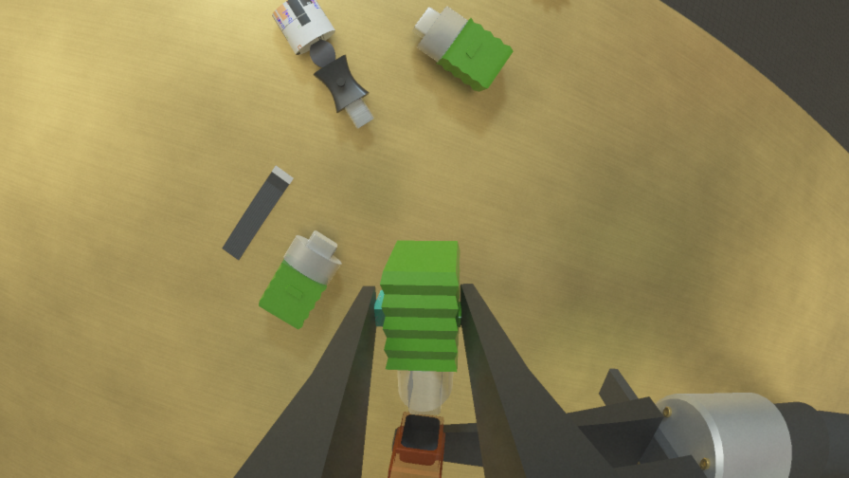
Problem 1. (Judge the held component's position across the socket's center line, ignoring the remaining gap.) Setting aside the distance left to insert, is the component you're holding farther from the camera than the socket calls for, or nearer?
Farther
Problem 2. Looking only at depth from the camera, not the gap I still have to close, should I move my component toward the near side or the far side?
Toward the near side.
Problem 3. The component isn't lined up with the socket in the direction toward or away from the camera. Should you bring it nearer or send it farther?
Nearer
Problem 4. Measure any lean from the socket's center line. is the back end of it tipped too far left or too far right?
left
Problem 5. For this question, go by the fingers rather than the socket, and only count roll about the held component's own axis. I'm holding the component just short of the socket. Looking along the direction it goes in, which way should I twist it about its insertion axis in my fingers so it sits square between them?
Counterclockwise
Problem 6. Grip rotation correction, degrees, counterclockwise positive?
+6°
